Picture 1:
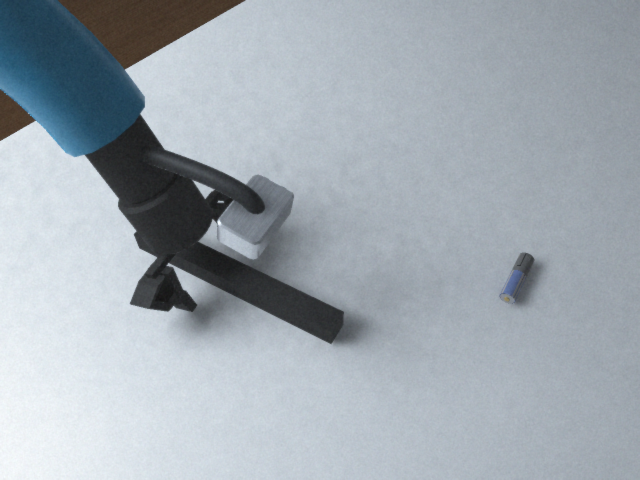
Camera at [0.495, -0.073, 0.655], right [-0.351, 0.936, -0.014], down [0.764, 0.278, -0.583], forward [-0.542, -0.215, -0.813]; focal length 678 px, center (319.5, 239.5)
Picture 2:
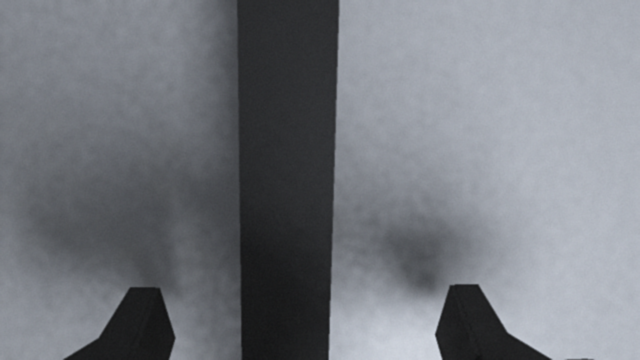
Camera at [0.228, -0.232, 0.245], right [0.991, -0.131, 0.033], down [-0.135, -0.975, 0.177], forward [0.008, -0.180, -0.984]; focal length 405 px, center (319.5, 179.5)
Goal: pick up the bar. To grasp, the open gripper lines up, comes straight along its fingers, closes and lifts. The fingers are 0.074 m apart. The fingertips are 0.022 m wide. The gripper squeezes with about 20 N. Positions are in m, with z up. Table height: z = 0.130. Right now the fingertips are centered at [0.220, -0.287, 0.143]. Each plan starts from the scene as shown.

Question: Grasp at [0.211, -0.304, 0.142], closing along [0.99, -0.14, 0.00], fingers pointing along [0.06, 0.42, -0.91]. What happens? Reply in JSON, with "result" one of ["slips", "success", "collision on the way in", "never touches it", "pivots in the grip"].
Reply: {"result": "success"}

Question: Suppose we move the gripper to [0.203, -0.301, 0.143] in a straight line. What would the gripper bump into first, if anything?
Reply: Nothing

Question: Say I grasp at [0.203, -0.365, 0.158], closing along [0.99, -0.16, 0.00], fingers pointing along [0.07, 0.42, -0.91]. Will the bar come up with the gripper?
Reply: No.

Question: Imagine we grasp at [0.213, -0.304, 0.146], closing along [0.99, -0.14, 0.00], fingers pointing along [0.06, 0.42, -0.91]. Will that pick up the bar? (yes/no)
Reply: yes

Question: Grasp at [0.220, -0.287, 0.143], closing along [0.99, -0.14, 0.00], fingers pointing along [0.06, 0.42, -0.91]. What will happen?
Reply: It's held firmly, and lifts cleanly.

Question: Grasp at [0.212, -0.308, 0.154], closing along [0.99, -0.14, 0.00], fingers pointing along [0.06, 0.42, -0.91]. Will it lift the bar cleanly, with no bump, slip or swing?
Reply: Yes

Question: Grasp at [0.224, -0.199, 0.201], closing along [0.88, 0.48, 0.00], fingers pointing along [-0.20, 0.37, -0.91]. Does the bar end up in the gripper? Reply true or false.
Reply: false

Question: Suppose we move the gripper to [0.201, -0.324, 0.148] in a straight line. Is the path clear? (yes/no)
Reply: yes
